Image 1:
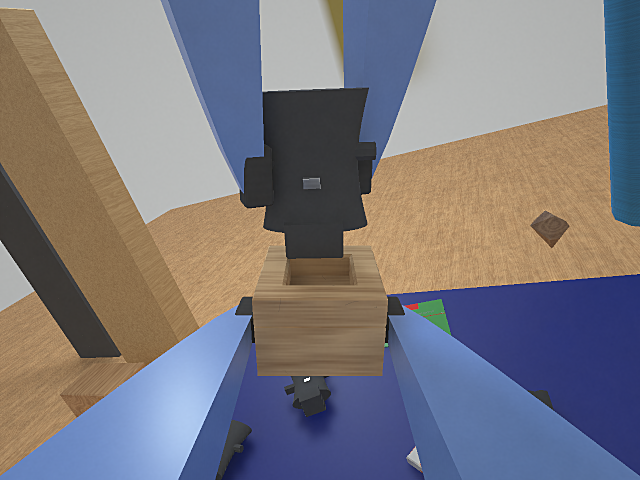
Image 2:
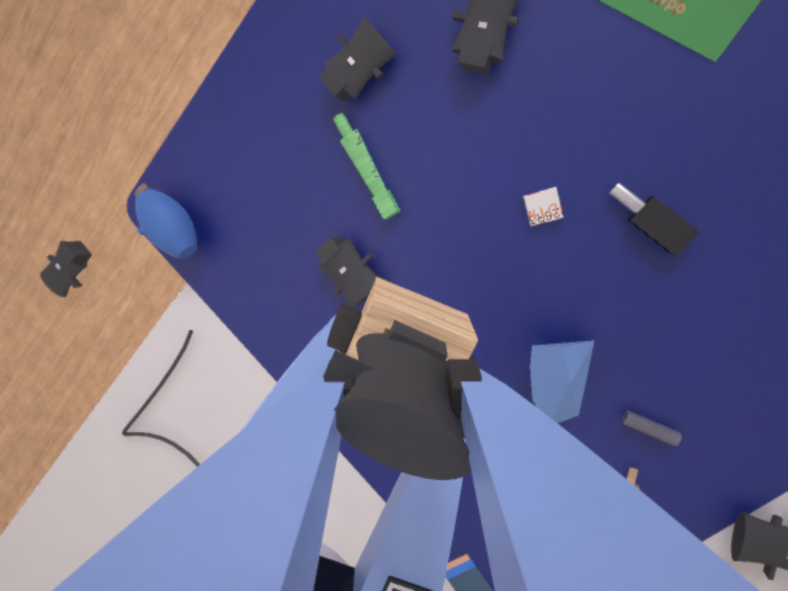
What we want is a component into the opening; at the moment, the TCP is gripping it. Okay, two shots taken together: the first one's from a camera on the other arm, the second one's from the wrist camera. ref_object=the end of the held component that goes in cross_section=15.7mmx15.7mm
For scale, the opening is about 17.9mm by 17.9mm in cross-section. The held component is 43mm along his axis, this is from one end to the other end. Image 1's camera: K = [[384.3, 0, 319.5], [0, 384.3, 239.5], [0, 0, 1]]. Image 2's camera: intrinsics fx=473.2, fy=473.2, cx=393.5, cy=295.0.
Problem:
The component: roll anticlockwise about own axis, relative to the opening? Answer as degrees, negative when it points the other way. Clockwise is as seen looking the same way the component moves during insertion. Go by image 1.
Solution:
-1.9
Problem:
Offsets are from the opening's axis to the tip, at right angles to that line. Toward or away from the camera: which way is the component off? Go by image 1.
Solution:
Away from the camera
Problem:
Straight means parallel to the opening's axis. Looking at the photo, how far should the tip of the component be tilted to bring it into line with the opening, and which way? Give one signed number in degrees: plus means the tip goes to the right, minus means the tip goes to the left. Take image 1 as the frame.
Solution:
-2.2°
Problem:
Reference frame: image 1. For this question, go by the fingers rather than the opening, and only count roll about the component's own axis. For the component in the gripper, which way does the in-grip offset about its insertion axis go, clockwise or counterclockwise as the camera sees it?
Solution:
clockwise
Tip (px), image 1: [316, 247]
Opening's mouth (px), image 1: [319, 268]
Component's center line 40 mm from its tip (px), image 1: [309, 102]
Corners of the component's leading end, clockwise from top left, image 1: [293, 238], [341, 237], [342, 257], [287, 258]
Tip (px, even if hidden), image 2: [408, 353]
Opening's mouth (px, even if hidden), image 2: [403, 368]
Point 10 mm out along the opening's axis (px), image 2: [403, 384]
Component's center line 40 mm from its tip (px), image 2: [403, 432]
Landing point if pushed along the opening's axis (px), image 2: [408, 348]
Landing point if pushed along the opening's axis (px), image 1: [316, 258]
